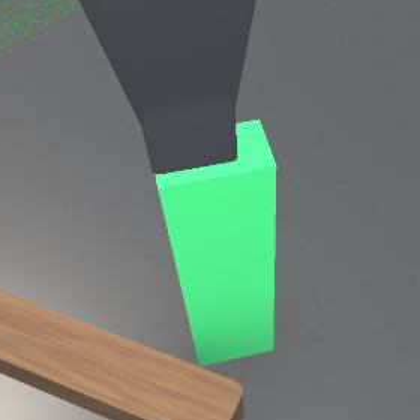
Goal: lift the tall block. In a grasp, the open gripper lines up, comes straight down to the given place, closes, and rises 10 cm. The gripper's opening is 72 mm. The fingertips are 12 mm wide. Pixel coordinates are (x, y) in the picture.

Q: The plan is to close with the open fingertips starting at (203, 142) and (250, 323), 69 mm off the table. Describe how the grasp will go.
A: It's held firmly, and lifts cleanly.
